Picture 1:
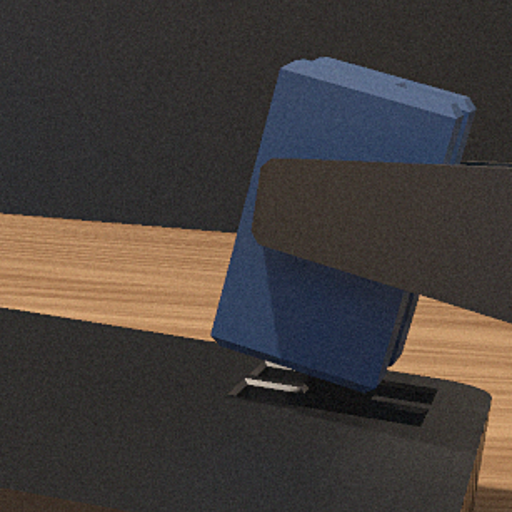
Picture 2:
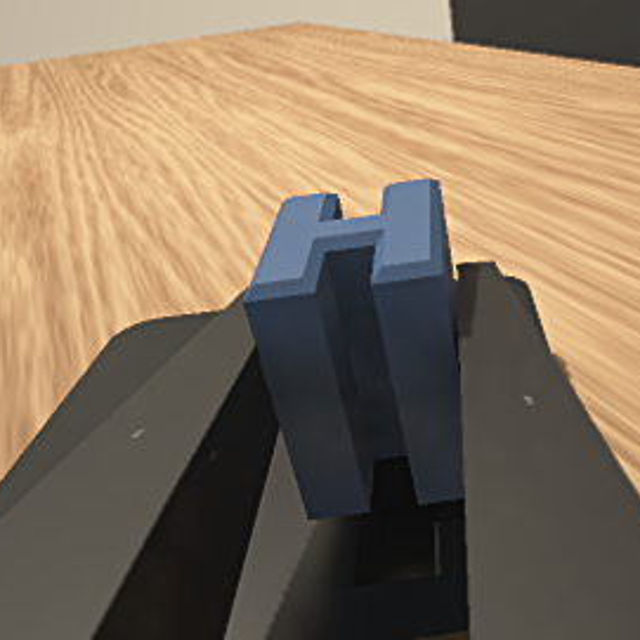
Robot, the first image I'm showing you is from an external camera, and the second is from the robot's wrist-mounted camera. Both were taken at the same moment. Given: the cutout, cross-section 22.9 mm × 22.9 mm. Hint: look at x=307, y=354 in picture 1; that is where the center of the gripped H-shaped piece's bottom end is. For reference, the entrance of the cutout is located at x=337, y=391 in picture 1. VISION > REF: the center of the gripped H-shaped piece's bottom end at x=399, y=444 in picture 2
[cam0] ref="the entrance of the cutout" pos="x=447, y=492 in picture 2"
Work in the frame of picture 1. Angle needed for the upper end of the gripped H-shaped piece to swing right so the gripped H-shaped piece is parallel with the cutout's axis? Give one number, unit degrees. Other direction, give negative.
-7.8
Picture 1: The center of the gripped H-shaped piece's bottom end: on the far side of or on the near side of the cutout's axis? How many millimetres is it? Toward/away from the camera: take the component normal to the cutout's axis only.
5.3 mm to the near side
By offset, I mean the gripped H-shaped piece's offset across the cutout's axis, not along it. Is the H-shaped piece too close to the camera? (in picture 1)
Yes.
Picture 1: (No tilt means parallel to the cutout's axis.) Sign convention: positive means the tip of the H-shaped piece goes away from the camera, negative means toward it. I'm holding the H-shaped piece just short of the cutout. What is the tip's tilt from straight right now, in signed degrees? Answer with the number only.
3.4
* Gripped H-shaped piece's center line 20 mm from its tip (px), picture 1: x=351, y=199
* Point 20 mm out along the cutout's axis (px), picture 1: x=359, y=237
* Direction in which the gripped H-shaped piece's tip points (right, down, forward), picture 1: [-0.24, 0.92, 0.31]
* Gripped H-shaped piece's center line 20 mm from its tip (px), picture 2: x=373, y=326
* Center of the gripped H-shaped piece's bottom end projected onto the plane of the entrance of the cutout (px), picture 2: x=403, y=478
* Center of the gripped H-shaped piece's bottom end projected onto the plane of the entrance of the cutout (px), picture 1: x=301, y=395
